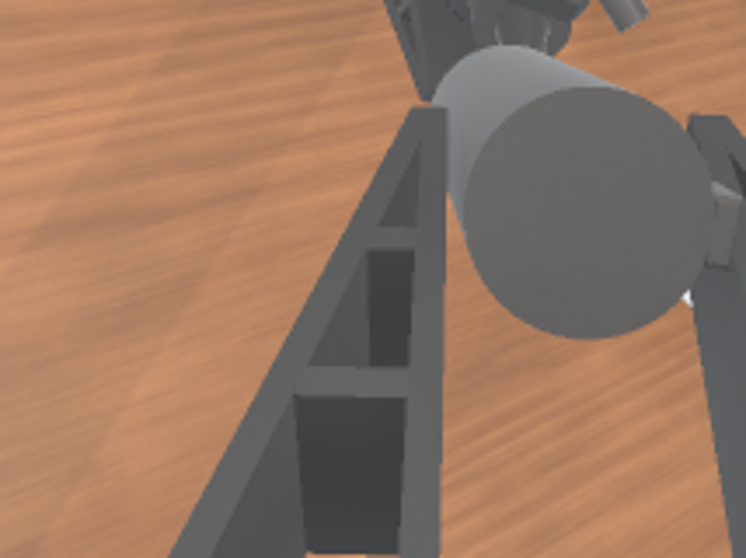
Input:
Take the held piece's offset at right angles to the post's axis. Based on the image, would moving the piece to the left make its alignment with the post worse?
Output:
Yes

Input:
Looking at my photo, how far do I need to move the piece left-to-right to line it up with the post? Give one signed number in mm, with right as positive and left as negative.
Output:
+2 mm

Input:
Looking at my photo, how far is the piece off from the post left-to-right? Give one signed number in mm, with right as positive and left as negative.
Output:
-2 mm

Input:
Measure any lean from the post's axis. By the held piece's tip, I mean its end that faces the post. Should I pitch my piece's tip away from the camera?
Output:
No.

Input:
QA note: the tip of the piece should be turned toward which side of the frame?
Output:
Right
